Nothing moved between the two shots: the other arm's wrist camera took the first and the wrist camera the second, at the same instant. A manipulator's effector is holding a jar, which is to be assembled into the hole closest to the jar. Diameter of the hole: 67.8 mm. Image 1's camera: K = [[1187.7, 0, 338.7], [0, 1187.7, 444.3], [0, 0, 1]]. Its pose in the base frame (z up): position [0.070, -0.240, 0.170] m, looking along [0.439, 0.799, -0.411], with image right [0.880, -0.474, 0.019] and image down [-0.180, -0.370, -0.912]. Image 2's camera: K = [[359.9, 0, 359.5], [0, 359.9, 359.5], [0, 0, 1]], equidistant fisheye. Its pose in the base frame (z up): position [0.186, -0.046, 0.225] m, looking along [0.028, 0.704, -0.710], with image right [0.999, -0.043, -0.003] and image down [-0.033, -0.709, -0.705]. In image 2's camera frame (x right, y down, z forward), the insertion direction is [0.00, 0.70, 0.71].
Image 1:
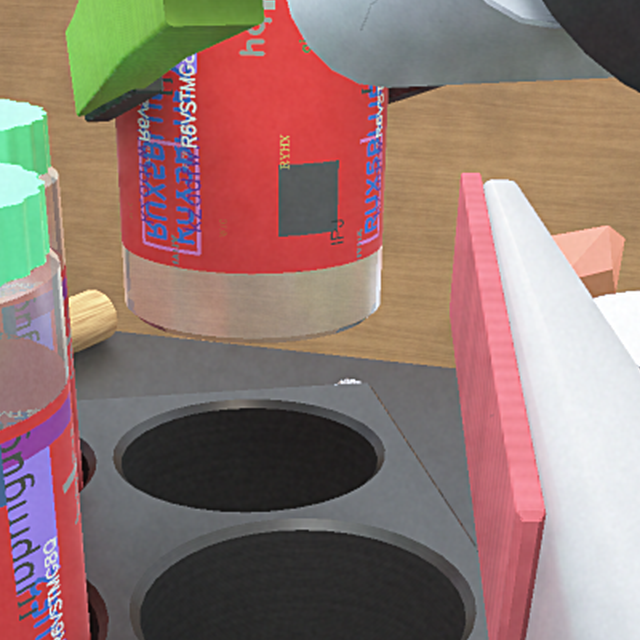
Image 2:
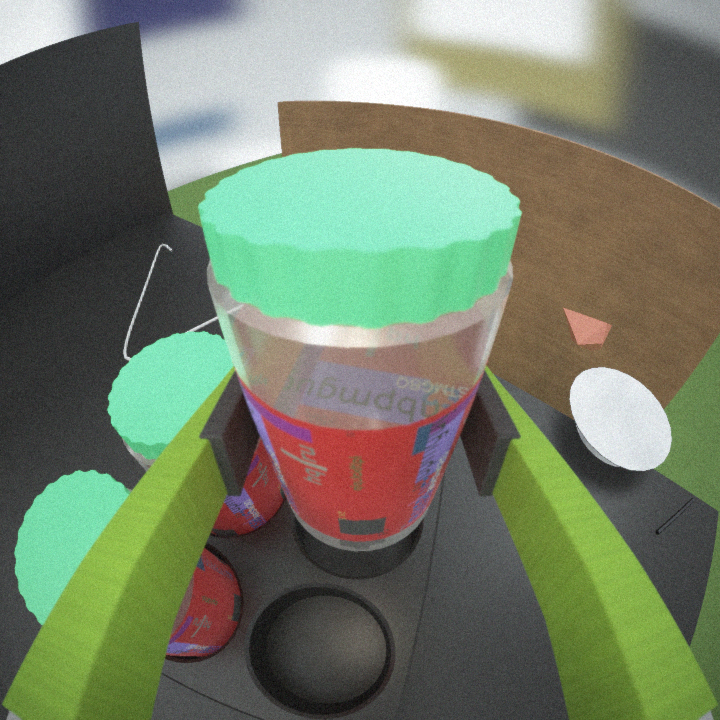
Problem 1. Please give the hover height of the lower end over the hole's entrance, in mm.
39.9 mm

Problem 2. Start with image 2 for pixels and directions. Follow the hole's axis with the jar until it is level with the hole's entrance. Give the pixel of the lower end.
[360, 513]

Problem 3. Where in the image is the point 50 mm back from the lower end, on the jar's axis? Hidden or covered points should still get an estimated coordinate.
[360, 417]

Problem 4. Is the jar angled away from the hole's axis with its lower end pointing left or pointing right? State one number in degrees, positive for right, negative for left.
0

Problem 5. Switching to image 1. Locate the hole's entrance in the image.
[250, 449]

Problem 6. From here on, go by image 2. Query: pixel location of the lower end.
[360, 483]

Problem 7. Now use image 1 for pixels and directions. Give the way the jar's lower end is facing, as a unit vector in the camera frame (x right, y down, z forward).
[-0.02, 0.91, 0.41]

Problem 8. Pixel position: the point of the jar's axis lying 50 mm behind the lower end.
[252, 99]

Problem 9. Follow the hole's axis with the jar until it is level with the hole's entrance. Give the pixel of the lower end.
[255, 448]

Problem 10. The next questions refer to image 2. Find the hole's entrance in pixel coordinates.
[357, 514]

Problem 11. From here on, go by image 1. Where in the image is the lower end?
[253, 303]

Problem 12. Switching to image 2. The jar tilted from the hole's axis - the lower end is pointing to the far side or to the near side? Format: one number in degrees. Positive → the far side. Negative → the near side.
0

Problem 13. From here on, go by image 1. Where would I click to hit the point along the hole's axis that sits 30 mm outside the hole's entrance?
[248, 342]
